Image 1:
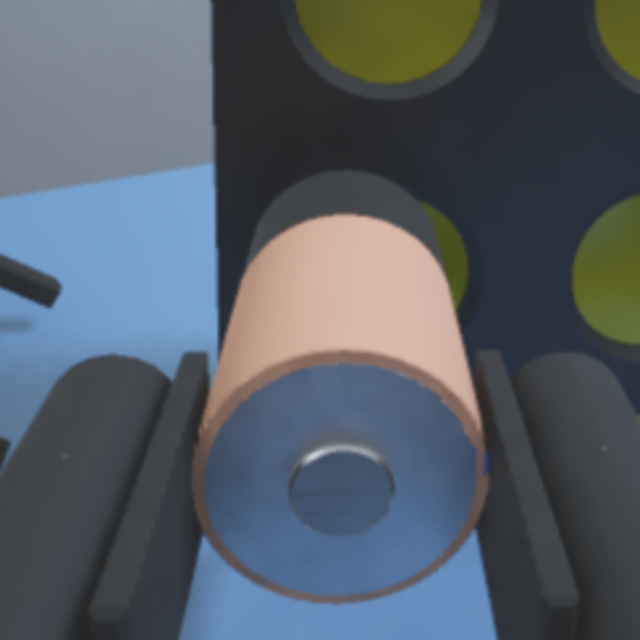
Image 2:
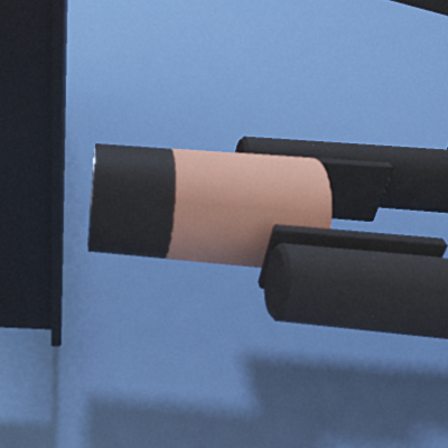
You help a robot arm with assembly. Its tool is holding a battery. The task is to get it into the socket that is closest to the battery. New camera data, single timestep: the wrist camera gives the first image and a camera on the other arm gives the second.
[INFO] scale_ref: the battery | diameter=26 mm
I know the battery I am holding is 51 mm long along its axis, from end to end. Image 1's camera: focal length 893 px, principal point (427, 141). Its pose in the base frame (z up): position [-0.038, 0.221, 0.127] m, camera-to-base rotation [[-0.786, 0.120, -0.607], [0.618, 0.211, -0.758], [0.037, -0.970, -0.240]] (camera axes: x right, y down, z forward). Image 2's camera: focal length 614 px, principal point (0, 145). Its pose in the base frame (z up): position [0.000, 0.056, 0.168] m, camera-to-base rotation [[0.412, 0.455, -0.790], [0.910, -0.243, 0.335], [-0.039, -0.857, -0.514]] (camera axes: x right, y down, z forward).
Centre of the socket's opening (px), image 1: (383, 281)
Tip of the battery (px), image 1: (345, 257)
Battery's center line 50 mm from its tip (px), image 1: (341, 484)
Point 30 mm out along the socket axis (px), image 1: (410, 380)
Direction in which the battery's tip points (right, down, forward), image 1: [-0.08, -0.27, 0.96]
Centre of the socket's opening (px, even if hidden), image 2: (63, 202)
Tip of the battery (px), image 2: (90, 197)
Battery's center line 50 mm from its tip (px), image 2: (310, 215)
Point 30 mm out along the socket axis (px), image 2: (183, 205)
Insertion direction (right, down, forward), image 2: [-1.00, -0.01, 0.10]
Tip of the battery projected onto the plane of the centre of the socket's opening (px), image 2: (63, 196)
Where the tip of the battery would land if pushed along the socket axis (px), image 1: (342, 241)

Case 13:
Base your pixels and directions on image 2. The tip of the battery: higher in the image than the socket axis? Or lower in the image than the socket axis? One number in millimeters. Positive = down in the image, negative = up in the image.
-1.6

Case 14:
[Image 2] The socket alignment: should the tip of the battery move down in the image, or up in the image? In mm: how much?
Down, 1.6 mm

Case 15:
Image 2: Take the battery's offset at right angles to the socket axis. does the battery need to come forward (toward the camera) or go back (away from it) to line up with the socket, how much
back, 8.8 mm

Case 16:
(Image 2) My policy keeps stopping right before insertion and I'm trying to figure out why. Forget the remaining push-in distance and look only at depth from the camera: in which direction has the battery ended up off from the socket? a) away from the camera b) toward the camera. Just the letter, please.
b

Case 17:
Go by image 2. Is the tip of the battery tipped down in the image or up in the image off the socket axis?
Up

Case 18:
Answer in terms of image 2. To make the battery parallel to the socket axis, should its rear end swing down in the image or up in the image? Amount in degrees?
Up, 3.5 degrees

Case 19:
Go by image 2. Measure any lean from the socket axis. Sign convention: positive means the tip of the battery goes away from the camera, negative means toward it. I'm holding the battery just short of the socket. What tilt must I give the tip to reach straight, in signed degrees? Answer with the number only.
-2.3

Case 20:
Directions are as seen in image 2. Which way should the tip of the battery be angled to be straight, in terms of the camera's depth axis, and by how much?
Toward the camera, 2.3°
